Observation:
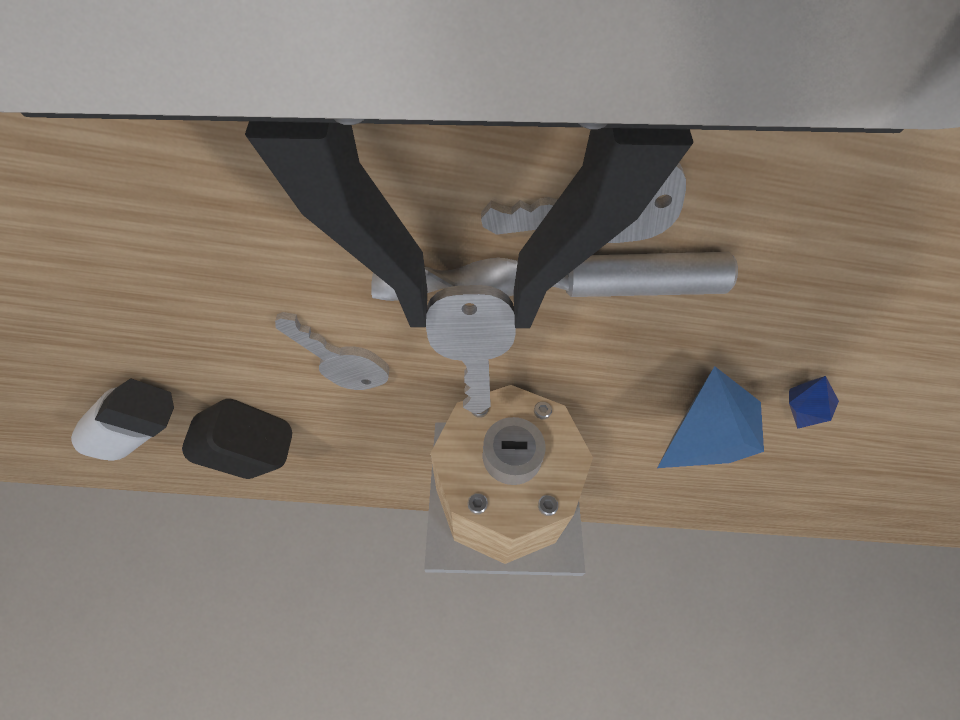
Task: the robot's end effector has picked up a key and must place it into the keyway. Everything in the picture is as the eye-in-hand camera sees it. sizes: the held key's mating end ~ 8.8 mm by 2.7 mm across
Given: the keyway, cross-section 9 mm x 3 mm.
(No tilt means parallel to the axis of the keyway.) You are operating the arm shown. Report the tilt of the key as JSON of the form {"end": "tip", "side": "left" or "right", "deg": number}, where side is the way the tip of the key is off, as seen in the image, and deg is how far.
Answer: {"end": "tip", "side": "right", "deg": 5}
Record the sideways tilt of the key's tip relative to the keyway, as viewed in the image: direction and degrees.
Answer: Right, 5°
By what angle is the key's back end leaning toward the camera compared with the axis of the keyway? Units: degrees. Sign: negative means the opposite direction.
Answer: -10
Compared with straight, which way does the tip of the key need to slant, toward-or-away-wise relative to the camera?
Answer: Away from the camera
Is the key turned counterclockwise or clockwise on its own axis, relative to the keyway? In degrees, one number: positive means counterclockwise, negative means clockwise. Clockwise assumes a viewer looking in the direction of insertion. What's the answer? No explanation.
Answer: +1
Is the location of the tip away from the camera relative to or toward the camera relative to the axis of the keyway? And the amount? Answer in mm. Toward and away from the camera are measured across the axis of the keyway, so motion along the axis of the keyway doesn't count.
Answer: Away, 3.9 mm
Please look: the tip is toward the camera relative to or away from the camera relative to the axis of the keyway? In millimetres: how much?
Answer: Away, 3.9 mm
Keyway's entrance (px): (514, 445)
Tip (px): (476, 409)
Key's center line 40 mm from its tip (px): (470, 315)
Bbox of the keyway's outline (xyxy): [501, 440, 527, 449]
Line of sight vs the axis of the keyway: 24 deg
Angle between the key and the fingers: 16 deg
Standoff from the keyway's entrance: 15.7 mm
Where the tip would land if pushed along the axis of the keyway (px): (476, 430)
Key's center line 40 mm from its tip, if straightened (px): (479, 337)
